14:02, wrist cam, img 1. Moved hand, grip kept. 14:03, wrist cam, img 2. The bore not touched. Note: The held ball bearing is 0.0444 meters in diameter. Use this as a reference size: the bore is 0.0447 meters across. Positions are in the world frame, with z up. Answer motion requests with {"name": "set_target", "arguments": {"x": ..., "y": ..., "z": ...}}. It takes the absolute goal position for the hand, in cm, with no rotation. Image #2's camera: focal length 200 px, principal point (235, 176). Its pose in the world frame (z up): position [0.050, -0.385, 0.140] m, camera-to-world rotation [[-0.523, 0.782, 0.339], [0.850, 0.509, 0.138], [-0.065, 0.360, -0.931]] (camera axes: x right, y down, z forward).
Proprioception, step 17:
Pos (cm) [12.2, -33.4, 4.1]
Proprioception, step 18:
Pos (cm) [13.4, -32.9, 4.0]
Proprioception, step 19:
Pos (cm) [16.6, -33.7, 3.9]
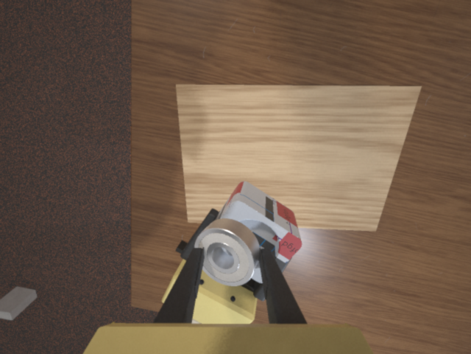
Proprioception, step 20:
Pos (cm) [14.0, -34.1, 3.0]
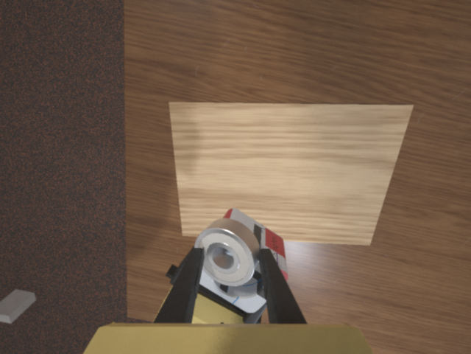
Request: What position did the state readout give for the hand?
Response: [14.0, -34.1, 3.0]
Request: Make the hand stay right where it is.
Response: {"name": "set_target", "arguments": {"x": 14.0, "y": -34.1, "z": 3.0}}
